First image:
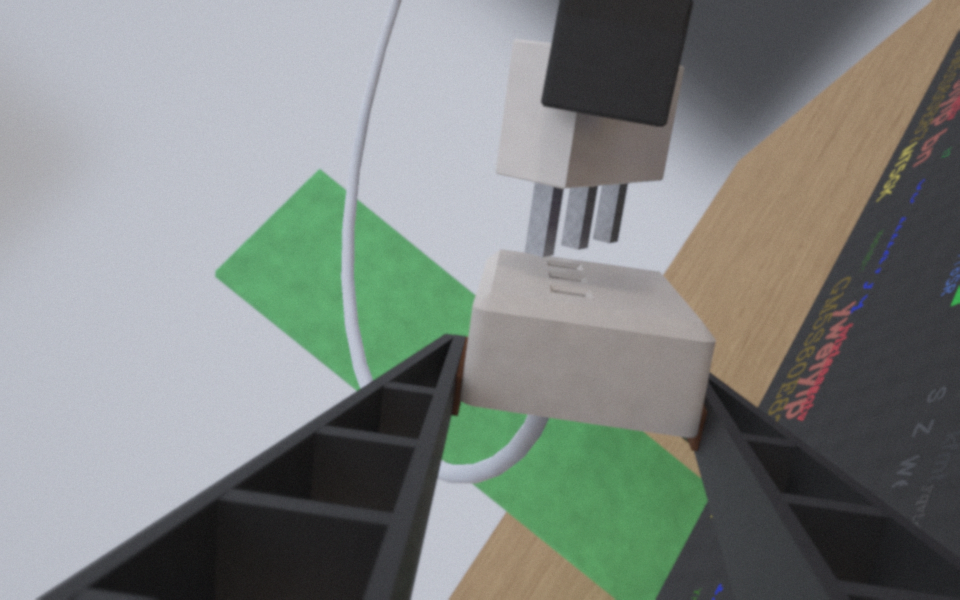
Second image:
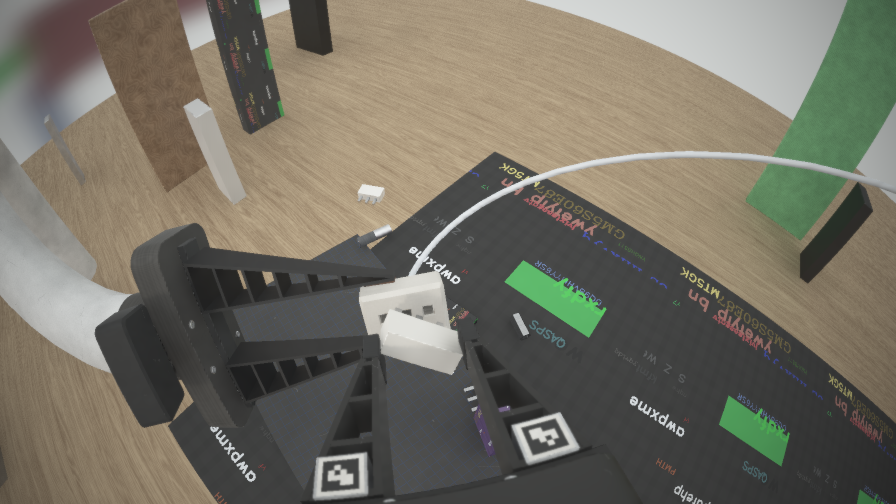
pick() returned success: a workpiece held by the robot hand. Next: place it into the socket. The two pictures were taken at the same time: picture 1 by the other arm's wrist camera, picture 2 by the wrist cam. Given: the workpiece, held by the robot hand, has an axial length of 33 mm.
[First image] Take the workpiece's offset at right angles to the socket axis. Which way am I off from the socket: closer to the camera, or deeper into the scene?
Deeper into the scene.

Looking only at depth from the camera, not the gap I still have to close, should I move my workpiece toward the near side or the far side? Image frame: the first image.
Toward the near side.

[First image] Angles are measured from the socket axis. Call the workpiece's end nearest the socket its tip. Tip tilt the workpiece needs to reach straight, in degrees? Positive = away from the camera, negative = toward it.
-3°
